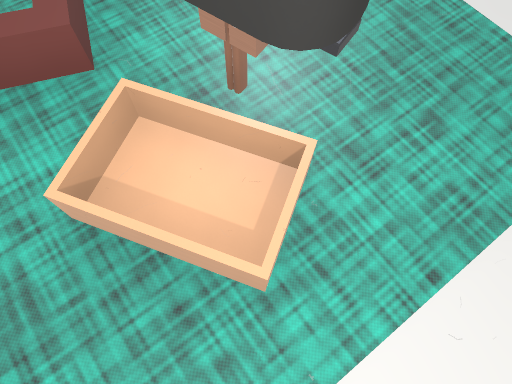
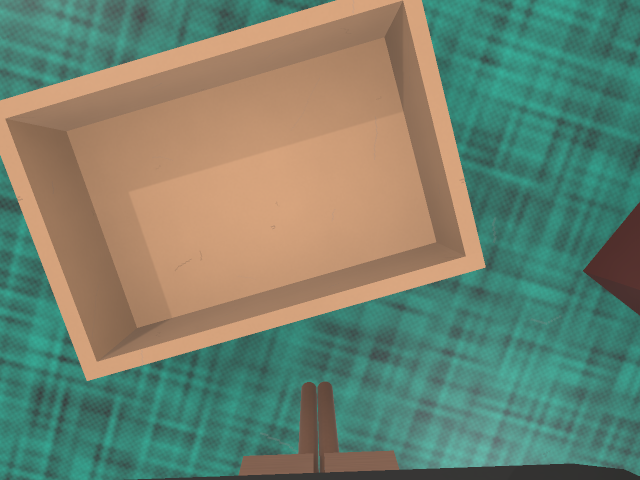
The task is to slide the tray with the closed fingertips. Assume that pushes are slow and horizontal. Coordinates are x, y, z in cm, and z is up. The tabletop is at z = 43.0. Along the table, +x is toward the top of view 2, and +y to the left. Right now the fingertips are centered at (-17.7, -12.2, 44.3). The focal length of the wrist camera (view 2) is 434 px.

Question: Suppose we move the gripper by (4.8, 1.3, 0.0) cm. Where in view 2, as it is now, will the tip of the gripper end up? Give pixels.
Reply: (268, 231)

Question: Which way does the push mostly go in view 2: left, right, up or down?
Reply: up

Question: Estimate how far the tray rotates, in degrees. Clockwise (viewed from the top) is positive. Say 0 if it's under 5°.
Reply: 0
